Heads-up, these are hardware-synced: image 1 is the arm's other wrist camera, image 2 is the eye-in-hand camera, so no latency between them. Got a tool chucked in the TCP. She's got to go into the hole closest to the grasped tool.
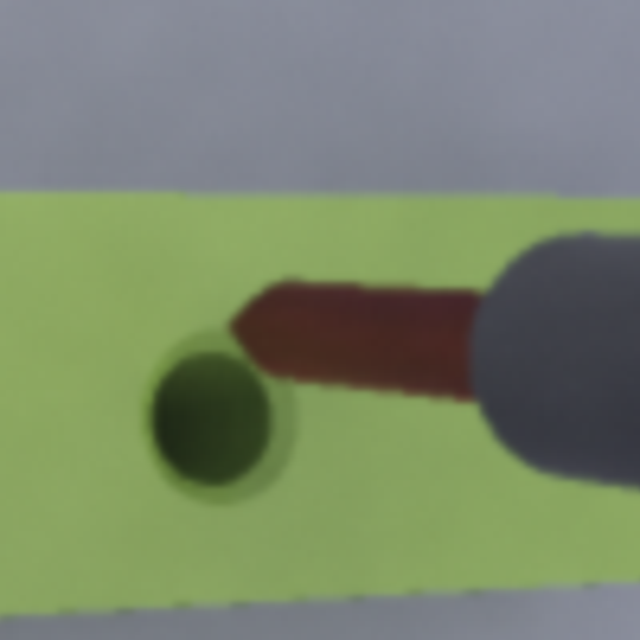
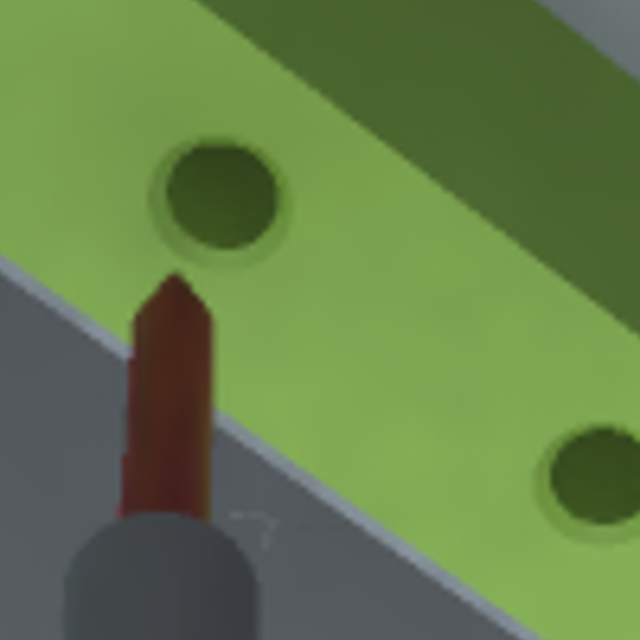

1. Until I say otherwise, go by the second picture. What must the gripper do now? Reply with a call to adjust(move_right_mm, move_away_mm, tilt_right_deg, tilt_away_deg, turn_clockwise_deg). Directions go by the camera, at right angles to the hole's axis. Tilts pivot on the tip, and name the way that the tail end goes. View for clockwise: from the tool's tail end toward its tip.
adjust(1.2, -4.4, -7, 5, 0)
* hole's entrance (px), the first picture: (220, 417)
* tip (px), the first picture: (233, 325)
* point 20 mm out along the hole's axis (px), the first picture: (406, 388)
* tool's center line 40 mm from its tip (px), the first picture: (584, 356)
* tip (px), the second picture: (175, 276)
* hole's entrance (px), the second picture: (220, 204)
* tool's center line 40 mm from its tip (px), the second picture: (161, 603)
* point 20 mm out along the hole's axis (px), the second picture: (169, 363)
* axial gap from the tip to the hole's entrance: 2.3 mm
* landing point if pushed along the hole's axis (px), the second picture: (181, 259)
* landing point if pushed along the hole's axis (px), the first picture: (213, 329)
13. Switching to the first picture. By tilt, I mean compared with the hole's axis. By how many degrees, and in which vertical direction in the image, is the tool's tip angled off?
6° up
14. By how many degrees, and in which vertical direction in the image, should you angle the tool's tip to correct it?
6° down
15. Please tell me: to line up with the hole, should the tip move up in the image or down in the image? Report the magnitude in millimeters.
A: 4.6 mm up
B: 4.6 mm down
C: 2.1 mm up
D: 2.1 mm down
B
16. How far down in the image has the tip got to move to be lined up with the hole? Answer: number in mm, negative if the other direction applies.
4.6
